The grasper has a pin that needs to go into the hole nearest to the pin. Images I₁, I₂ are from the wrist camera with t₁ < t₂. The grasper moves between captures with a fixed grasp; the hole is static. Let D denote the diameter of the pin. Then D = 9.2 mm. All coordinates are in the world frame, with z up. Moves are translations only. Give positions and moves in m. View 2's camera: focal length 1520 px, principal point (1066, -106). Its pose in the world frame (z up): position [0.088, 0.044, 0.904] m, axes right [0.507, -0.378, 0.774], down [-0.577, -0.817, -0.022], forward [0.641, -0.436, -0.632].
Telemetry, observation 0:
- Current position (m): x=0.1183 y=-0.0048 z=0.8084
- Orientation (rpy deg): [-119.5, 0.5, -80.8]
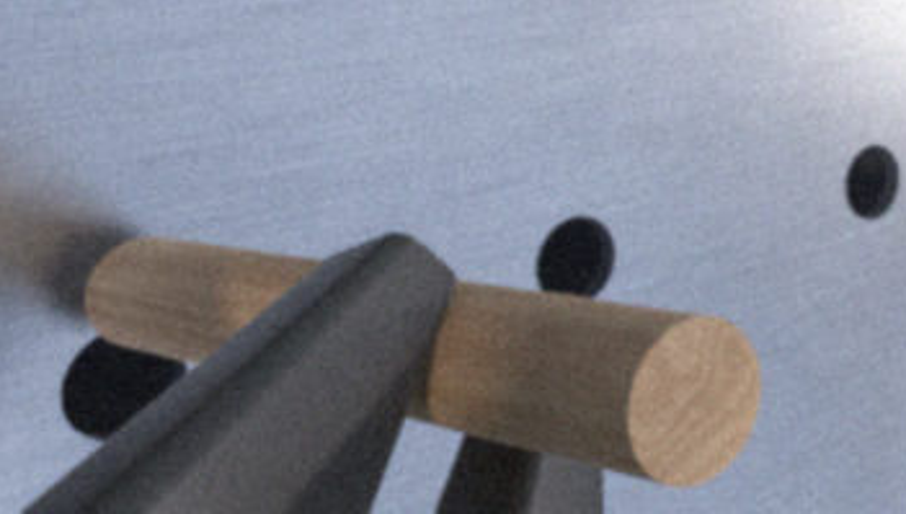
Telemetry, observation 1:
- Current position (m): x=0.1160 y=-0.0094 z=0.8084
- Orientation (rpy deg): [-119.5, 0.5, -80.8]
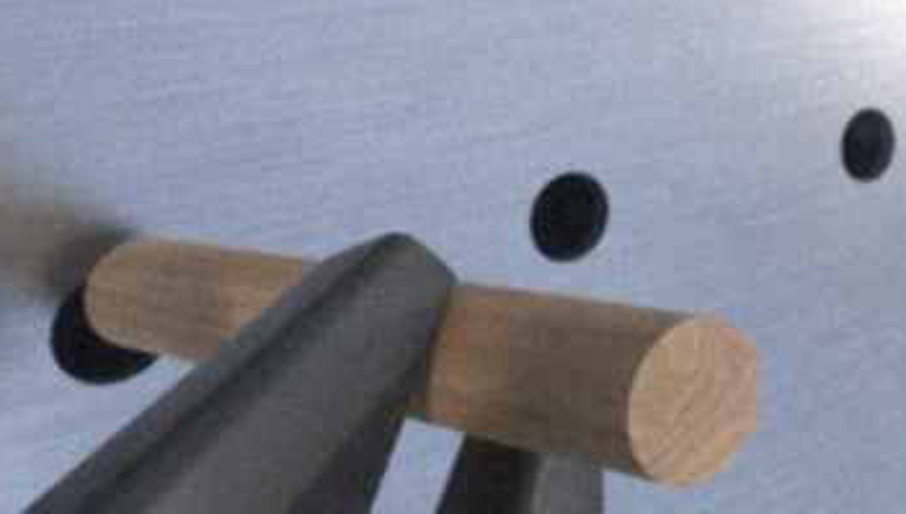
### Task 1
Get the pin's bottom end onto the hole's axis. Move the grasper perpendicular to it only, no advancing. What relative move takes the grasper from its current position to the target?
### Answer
x=-0.0026 y=-0.0027 z=0.0000
